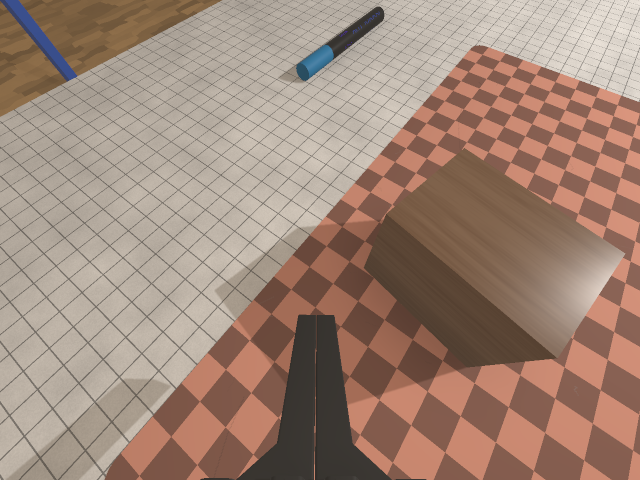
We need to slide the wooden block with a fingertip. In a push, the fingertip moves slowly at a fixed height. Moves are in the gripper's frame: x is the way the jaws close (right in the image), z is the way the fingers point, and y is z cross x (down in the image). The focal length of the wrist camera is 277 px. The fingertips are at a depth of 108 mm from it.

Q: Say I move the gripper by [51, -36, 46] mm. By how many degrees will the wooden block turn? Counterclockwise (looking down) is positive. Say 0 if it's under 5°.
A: -25

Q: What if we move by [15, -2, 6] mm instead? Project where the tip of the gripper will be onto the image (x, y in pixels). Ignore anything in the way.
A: [352, 310]

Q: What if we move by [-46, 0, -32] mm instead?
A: [155, 401]

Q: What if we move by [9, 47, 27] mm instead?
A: [331, 355]

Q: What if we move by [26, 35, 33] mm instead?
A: [363, 333]

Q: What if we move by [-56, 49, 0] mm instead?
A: [193, 404]

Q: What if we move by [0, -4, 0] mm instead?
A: [316, 316]

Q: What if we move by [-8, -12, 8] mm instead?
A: [297, 286]
